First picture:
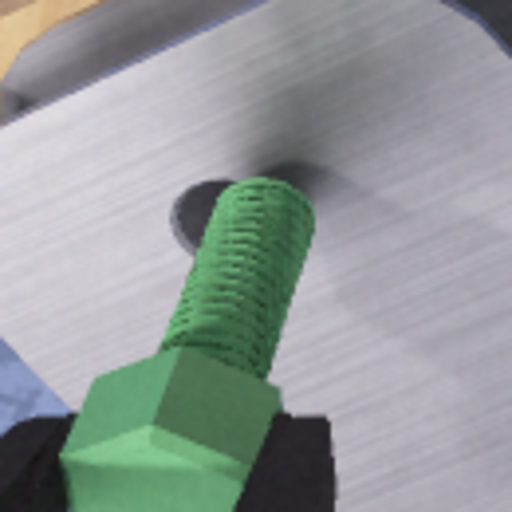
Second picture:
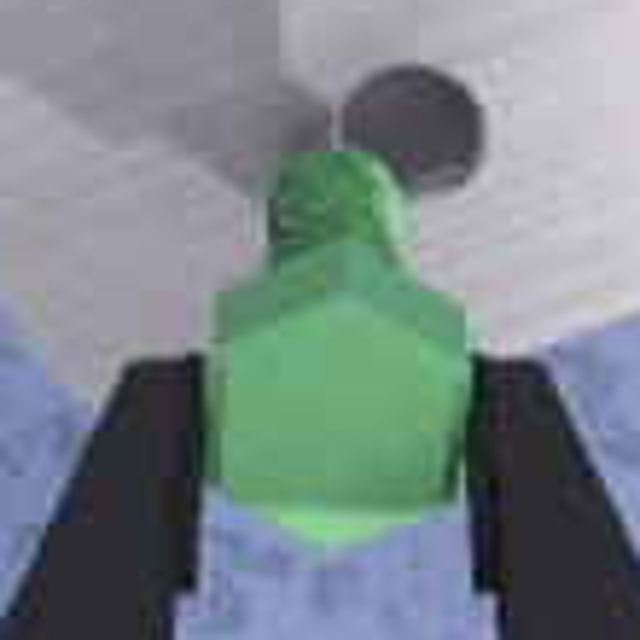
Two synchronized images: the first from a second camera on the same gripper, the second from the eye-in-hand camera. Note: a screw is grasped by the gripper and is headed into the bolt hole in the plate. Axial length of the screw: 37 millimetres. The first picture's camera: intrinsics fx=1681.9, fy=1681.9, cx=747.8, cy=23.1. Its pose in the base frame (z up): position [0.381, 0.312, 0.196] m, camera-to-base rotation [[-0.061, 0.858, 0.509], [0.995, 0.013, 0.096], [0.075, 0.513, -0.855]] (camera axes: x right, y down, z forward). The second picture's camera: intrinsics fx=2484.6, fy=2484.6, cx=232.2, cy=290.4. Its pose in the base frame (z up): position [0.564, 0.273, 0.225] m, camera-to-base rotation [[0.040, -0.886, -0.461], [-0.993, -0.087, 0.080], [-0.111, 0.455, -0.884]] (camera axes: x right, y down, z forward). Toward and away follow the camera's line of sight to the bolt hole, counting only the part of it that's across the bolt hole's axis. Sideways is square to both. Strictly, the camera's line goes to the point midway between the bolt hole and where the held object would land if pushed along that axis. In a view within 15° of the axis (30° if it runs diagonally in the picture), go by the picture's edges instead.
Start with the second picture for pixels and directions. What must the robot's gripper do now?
Tilt the screw's back end 4° left and 4° farther from the camera, pivoting on its tip. Move the screw 5 mm right and 5 mm closer to the camera. Then slide it straight in.
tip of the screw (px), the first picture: (267, 213)
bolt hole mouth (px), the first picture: (228, 224)
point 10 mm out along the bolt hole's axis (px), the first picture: (209, 287)
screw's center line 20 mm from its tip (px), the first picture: (214, 359)
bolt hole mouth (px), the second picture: (409, 134)
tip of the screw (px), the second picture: (335, 204)
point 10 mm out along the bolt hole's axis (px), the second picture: (402, 191)
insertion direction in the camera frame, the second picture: [0.11, -0.45, 0.88]
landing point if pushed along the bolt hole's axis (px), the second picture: (339, 182)
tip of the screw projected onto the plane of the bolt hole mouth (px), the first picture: (274, 189)
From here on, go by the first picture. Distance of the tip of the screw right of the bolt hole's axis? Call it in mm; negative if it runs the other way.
3
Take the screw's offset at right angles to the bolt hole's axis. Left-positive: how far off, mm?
-3 mm
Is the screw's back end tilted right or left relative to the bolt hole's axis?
left
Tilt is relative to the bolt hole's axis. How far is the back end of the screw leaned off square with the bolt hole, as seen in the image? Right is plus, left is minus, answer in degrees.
-3°
